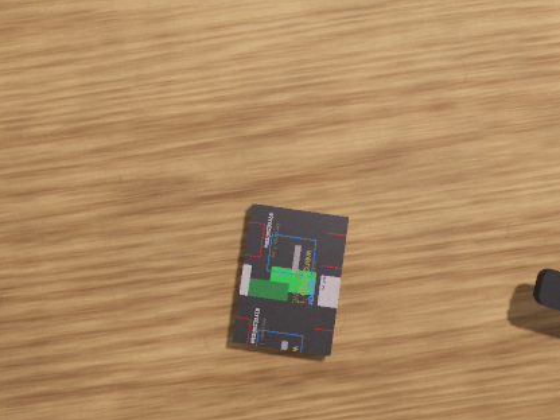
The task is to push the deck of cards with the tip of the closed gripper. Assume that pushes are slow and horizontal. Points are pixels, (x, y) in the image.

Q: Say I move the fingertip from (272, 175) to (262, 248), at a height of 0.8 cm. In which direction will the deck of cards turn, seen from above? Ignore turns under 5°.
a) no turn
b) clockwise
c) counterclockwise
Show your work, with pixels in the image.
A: In the image, it goes mostly down.
The center of mass is at (291, 278).
The push's line passes left of the center of mass.
Pushing down, left of the center of mass, turns it counterclockwise.
Answer: c
